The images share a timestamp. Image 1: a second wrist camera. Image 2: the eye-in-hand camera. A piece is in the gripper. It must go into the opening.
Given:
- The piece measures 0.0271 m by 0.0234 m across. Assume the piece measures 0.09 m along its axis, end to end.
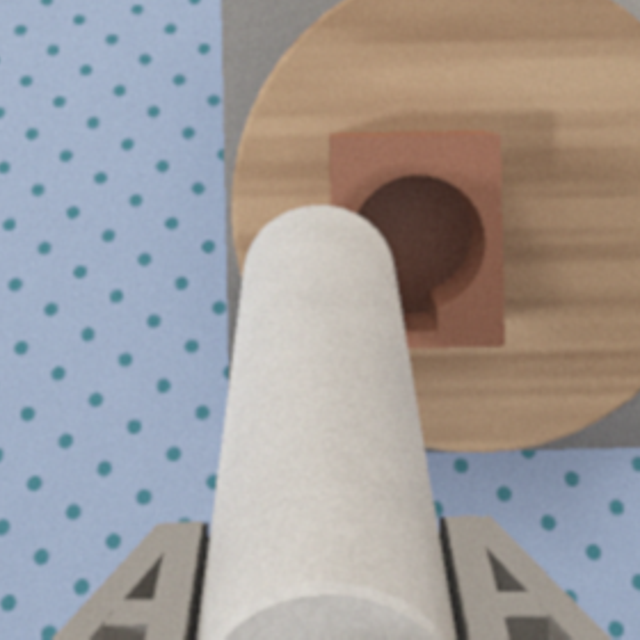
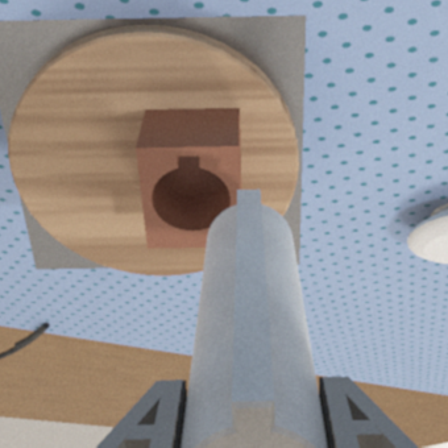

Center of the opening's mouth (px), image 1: (417, 242)
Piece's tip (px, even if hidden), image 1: (319, 274)
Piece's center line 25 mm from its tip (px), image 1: (320, 349)
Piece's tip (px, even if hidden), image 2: (249, 242)
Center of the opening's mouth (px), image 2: (191, 199)
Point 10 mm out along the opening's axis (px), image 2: (188, 220)
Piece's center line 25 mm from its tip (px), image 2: (250, 285)
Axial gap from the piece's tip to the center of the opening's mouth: 22.6 mm
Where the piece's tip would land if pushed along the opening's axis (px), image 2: (249, 193)
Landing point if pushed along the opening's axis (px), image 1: (318, 254)

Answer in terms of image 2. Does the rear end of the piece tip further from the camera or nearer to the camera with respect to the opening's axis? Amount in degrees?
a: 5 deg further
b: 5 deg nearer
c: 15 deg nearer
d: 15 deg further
c

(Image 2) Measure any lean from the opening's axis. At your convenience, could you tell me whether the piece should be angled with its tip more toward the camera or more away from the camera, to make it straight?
Toward

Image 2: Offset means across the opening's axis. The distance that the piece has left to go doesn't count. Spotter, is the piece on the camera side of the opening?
Yes

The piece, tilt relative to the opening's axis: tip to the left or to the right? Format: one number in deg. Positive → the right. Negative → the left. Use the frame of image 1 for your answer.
0
